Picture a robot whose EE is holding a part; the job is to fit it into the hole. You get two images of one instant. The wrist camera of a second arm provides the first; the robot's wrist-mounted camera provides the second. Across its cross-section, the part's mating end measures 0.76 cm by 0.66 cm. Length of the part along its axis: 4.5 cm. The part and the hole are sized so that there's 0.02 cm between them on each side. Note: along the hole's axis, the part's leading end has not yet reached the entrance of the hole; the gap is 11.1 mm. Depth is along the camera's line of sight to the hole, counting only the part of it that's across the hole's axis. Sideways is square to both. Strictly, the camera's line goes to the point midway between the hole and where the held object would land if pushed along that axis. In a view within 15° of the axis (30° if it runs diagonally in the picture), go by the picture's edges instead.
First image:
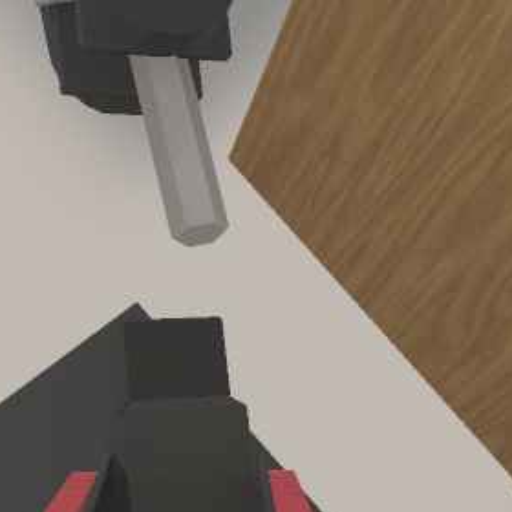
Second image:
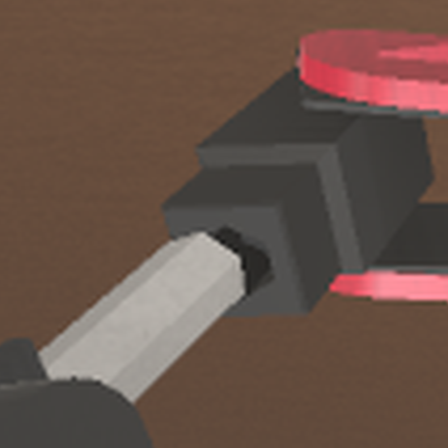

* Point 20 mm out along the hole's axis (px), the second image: [134, 368]
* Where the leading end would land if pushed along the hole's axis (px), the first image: [210, 319]

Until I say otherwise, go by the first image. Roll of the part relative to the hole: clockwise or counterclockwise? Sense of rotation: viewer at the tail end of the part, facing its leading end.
Clockwise

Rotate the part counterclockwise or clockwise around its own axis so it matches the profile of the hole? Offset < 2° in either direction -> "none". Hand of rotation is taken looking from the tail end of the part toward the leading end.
Counterclockwise

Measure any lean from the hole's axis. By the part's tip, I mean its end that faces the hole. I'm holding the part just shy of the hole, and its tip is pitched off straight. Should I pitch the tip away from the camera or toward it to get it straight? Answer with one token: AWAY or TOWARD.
AWAY

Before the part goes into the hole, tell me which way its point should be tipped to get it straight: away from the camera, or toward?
Away
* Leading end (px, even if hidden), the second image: [209, 264]
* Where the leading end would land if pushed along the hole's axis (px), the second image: [260, 212]
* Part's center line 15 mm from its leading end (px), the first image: [176, 132]
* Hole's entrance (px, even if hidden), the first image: [163, 329]
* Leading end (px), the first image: [201, 235]
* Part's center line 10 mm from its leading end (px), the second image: [141, 327]

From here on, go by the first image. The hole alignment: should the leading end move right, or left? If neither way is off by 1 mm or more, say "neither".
Left

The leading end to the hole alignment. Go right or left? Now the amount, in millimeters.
Left, 6.1 mm

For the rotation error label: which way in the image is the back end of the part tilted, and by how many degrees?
Left, 6°

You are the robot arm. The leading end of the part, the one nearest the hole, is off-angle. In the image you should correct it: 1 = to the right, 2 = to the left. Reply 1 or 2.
2
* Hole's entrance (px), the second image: [234, 262]

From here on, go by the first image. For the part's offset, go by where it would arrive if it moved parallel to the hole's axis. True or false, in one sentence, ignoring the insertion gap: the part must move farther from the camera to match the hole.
True, it must move farther from the camera.

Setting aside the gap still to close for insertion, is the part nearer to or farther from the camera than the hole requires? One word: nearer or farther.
nearer
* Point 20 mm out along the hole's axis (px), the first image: [147, 180]
